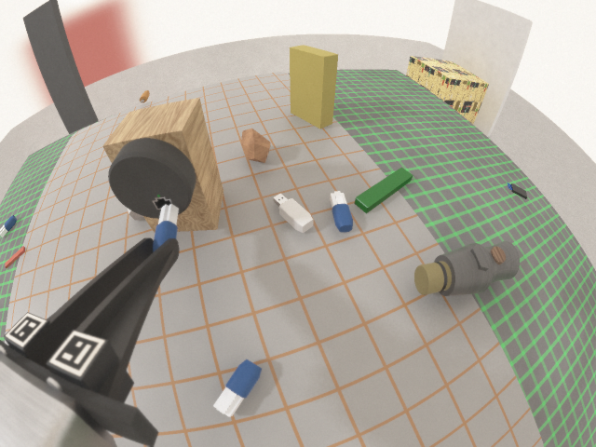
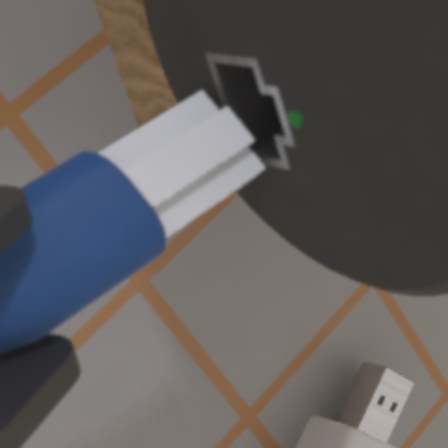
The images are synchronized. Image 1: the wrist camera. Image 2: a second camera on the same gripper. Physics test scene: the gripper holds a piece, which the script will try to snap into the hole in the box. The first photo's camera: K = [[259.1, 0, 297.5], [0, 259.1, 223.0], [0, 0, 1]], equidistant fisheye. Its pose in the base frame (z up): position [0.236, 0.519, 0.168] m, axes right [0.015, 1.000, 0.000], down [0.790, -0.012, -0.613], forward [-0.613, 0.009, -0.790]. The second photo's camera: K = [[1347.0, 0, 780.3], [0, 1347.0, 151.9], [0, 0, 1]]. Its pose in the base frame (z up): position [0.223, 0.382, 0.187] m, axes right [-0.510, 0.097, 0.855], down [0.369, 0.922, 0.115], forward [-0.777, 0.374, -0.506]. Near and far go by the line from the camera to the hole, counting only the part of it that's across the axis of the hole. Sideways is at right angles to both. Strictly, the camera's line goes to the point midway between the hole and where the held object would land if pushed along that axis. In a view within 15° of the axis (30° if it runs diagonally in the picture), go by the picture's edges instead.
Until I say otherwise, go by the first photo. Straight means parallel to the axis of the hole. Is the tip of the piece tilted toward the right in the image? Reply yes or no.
no

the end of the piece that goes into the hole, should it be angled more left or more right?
right

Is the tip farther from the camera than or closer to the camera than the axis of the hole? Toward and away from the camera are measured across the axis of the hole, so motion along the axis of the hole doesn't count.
Farther

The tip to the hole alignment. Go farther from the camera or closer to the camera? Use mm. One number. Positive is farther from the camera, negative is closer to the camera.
-1.8

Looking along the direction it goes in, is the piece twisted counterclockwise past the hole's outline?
Yes.

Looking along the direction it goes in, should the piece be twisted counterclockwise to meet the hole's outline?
No.
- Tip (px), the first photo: [169, 209]
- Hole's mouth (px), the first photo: [163, 204]
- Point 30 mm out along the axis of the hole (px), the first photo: [151, 241]
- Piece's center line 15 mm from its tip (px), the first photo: [166, 227]
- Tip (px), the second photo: [225, 137]
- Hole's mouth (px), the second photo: [248, 111]
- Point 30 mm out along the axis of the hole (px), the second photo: [11, 227]
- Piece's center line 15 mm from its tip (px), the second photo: [121, 204]
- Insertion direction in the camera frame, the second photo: [0.50, -0.42, 0.76]
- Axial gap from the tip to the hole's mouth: 1.1 mm
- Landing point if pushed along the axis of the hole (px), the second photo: [232, 133]
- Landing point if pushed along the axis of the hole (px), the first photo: [170, 208]

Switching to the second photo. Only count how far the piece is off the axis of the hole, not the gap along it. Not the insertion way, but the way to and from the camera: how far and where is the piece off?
5.5 mm too far from the camera
